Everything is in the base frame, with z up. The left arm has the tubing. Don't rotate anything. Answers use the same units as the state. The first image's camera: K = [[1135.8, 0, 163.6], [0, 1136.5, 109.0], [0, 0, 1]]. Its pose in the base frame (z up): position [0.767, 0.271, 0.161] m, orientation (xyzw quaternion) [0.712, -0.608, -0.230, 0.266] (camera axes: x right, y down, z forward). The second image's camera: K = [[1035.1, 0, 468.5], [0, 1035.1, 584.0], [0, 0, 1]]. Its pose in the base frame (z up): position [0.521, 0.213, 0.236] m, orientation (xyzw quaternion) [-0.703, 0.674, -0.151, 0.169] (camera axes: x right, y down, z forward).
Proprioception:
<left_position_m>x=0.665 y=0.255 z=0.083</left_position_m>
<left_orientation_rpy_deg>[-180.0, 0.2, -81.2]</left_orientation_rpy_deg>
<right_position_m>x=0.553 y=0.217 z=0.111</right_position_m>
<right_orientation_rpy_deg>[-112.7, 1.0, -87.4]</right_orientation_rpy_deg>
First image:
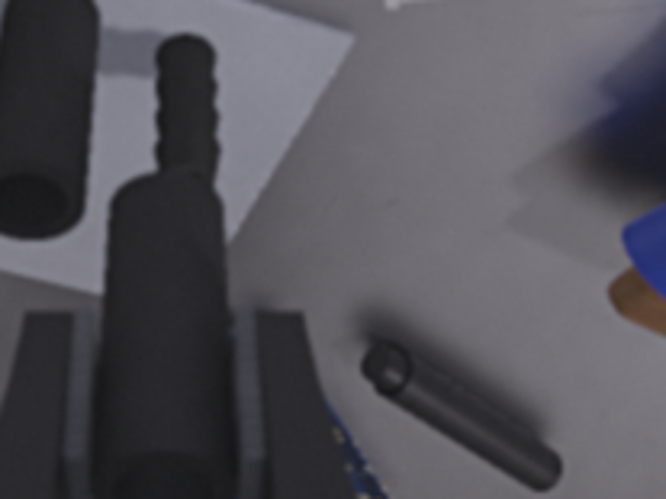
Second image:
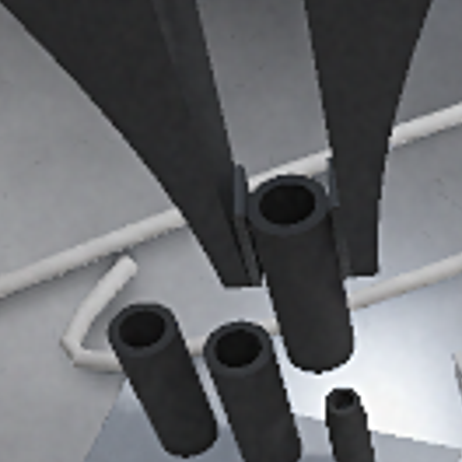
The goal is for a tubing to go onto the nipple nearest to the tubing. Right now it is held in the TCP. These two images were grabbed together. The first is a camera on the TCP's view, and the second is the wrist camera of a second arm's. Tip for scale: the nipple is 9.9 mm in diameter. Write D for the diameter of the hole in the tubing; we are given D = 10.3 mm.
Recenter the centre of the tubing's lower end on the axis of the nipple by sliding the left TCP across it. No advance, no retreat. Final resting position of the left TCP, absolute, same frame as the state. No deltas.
x=0.659 y=0.251 z=0.083
